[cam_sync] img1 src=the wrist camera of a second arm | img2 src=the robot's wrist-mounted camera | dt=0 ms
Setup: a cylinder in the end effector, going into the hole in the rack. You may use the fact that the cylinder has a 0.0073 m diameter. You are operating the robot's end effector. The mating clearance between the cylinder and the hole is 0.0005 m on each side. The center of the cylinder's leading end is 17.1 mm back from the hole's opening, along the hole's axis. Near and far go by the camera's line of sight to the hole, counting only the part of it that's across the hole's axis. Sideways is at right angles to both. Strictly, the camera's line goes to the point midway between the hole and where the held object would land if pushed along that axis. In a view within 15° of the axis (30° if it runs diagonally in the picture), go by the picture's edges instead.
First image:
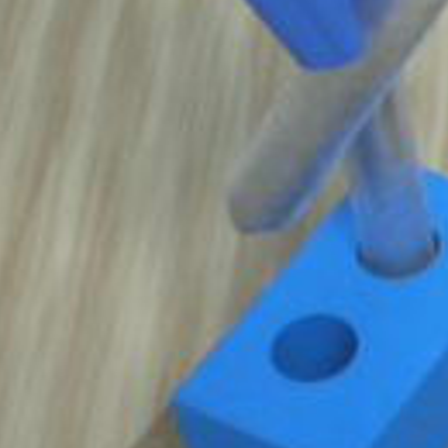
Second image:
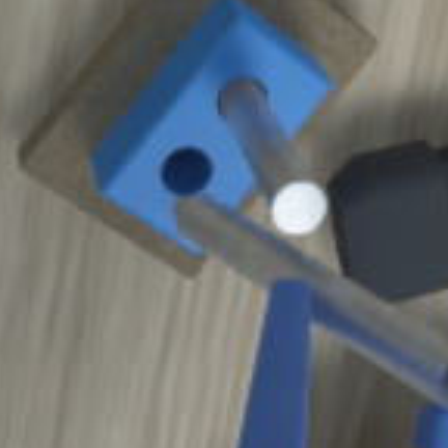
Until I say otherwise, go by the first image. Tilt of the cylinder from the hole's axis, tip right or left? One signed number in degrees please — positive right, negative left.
-30

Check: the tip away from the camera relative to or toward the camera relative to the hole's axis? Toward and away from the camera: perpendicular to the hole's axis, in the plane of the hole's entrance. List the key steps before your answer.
The first image: tip at (243, 223), hole at (314, 347)
The second image: tip at (178, 204), hole at (186, 171)
Let g be the gap along the axis, d the offset away from the first image's camera, and s the offset to the right in the first image
s ≈ -3.5 mm
In the first image it looks 12.7 mm out along the axis: 0.62 g + 0.78 d + 0.01 s = 12.7
In the second image it looks 4.1 mm out along the axis: 0.42 g - 0.89 d + 0.18 s = 4.1
Solving: g = 17.1 mm, d = 2.7 mm
Final answer: away

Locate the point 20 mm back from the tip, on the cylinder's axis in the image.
(332, 95)

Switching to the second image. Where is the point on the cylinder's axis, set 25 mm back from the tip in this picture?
(292, 276)

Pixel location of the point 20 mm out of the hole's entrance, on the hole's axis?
(206, 224)

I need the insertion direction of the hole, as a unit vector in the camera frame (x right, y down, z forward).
[-0.26, -0.21, 0.94]

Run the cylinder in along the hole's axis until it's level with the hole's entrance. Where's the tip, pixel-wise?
(163, 160)

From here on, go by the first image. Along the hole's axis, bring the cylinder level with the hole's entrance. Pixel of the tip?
(273, 336)

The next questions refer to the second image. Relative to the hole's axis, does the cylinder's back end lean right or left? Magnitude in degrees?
right, 27 degrees

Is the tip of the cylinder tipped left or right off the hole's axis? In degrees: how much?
left, 27 degrees
